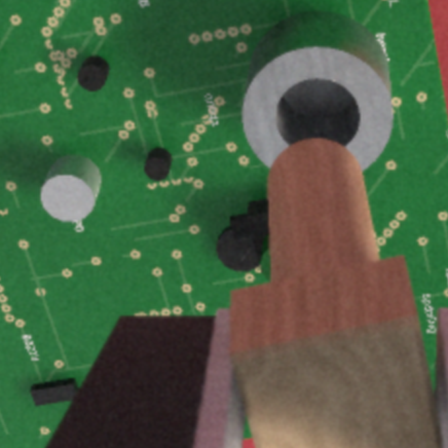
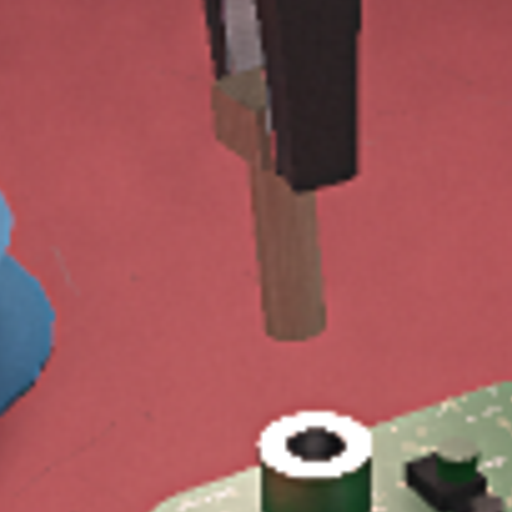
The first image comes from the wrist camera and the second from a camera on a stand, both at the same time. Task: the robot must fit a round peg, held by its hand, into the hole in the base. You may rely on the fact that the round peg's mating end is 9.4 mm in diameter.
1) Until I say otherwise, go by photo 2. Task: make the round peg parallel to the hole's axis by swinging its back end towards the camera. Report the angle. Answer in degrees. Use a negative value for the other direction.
2.3
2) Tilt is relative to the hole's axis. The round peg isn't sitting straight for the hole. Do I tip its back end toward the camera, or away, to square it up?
Toward
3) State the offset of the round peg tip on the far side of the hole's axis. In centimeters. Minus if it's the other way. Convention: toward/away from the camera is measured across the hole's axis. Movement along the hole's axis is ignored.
-0.10
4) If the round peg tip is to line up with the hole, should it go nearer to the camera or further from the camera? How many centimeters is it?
0.10 cm further
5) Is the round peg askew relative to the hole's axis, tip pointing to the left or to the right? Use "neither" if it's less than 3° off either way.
Right
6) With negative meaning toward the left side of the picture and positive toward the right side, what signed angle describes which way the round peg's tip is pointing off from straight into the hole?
+4.2°
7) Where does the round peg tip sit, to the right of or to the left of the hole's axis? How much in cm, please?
0.29 cm left
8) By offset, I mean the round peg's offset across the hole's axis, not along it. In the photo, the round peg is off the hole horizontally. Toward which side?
The left side
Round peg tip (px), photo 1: (315, 182)
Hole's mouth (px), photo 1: (317, 117)
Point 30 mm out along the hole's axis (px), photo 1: (313, 251)
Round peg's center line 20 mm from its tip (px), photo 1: (326, 280)
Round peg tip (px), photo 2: (295, 326)
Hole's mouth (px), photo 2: (315, 444)
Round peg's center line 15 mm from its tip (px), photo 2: (286, 237)
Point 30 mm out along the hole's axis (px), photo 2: (314, 276)
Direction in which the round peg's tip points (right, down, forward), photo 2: [0.09, 0.86, 0.50]
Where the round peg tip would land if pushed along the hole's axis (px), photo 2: (296, 448)
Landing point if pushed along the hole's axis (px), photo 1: (318, 92)
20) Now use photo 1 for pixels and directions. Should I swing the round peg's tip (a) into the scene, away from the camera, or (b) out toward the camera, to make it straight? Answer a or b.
b
